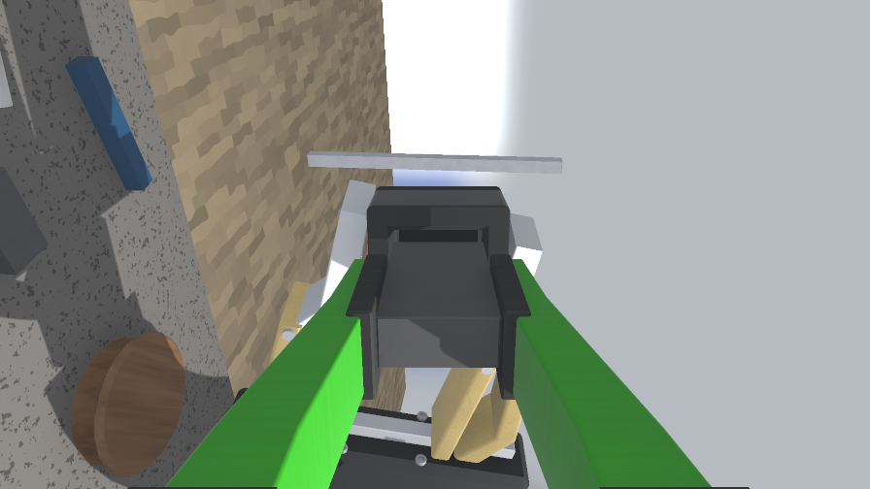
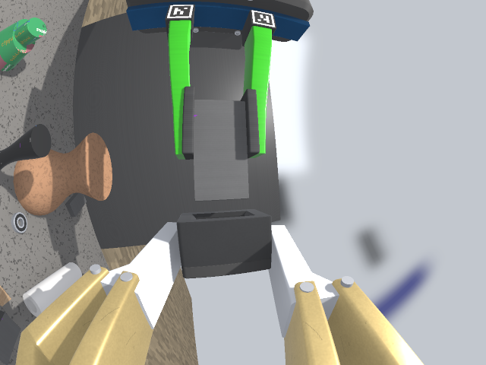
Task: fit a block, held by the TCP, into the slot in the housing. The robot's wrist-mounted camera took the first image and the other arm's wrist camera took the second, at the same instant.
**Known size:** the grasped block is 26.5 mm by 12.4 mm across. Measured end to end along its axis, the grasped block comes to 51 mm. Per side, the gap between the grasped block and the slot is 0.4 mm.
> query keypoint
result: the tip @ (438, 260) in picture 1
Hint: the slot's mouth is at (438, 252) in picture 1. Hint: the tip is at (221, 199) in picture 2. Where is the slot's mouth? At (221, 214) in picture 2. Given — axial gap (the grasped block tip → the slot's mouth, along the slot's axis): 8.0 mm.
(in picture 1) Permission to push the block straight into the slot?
Yes. It's lined up and straight, so slide it straight in.
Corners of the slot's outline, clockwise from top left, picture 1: (394, 232), (482, 232), (481, 271), (395, 271)
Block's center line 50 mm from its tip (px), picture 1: (438, 340)
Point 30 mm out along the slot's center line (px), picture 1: (438, 289)
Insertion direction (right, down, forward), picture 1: [0.00, -0.32, 0.95]
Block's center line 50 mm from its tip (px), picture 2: (218, 106)
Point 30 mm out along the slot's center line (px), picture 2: (219, 156)
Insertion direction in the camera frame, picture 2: [0.04, 1.00, -0.01]
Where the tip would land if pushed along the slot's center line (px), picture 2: (221, 214)
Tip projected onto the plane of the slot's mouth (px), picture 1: (438, 252)
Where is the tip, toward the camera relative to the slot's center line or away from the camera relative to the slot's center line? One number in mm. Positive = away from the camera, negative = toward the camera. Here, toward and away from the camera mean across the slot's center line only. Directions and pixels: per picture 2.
0.0
